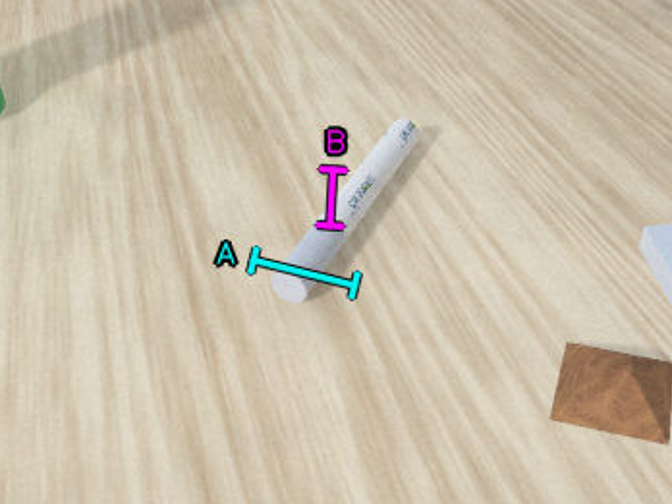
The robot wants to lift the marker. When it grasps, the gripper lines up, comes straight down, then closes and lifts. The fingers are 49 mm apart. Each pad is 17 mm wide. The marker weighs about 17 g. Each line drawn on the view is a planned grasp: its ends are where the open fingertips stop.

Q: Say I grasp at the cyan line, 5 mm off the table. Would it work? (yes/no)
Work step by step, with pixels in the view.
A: Open fingertips: (253, 260) and (354, 285)
Way in: clear.
The fingers overlap it by 11 mm from their tips.
Width at the pads: 15 mm
Once gripped, the pads press on it head-on.
Weight: about 17 g
Center of mass: (354, 200), 56 mm horizontally from the middle of where it's gripped
The pads can hold that.
Answer: yes
